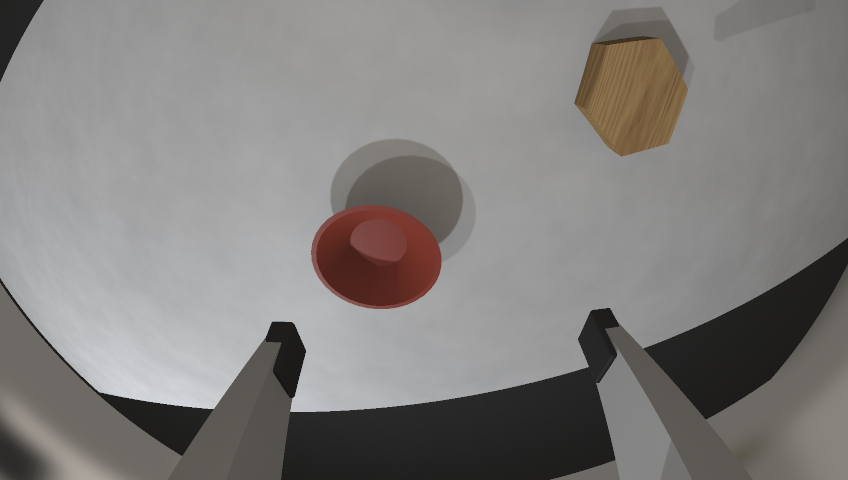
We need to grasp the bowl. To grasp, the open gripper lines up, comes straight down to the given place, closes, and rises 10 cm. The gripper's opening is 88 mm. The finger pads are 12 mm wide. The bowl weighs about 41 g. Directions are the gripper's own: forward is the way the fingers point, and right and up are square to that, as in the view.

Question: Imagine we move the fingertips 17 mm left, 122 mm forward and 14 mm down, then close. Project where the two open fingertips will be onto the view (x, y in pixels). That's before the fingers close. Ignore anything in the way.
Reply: (334, 197) and (474, 192)

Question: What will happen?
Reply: A finger hits the bowl on the way in.

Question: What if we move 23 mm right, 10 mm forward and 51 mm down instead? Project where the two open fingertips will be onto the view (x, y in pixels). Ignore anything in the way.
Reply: (391, 392) and (584, 375)

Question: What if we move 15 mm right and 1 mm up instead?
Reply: (347, 336) and (621, 317)

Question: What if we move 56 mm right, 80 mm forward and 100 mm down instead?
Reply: (452, 335) and (571, 325)

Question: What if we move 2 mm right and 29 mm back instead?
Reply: (286, 424) and (624, 403)
